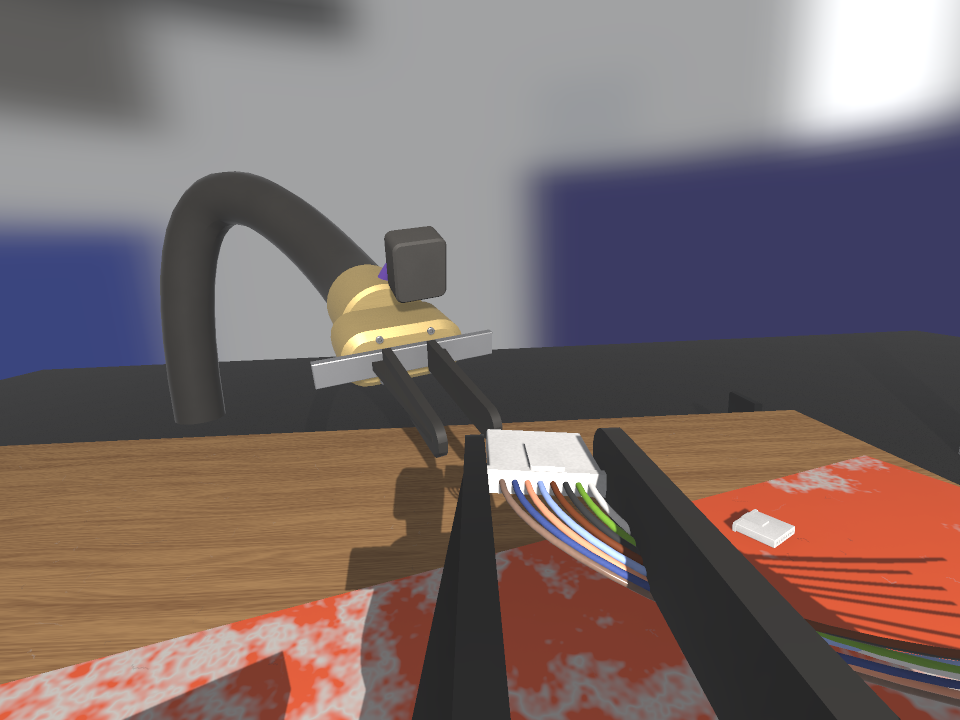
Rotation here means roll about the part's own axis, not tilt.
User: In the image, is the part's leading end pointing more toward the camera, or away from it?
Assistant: Away
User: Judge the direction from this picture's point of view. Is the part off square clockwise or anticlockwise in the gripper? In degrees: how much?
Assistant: Clockwise, 5.5°
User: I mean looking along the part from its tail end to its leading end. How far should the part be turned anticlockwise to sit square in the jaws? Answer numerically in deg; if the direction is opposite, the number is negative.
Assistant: 5.5
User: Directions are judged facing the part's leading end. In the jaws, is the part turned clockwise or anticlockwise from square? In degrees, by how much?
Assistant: Anticlockwise, 5.5°
